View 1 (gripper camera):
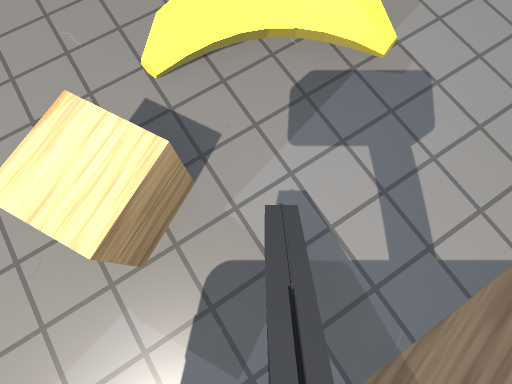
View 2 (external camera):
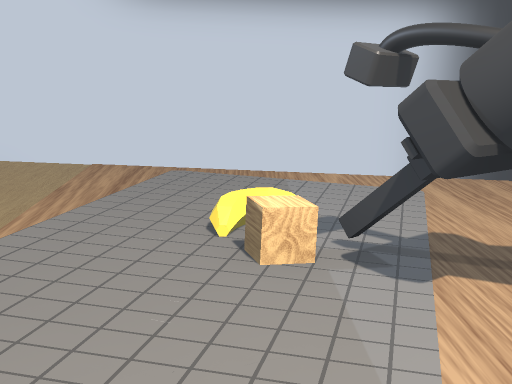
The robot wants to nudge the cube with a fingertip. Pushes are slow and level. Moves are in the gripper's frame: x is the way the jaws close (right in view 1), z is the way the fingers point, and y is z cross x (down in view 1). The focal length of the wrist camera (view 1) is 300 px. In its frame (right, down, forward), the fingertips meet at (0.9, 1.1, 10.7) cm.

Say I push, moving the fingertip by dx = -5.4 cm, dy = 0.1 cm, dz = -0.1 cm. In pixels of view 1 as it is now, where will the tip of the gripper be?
(128, 227)

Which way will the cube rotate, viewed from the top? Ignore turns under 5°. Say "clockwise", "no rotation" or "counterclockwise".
clockwise

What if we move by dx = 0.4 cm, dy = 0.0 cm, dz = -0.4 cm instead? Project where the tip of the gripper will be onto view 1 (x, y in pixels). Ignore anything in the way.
(291, 227)

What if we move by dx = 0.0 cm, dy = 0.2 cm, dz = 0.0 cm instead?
(279, 227)
